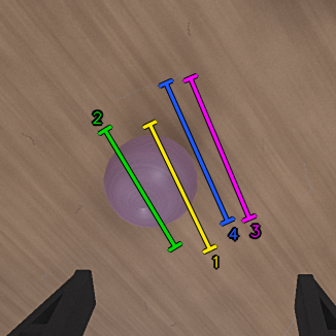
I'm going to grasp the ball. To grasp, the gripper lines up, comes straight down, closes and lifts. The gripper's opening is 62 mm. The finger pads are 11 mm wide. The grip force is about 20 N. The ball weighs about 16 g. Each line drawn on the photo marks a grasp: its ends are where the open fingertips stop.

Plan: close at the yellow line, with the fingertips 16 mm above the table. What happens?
It's held firmly, and lifts cleanly.
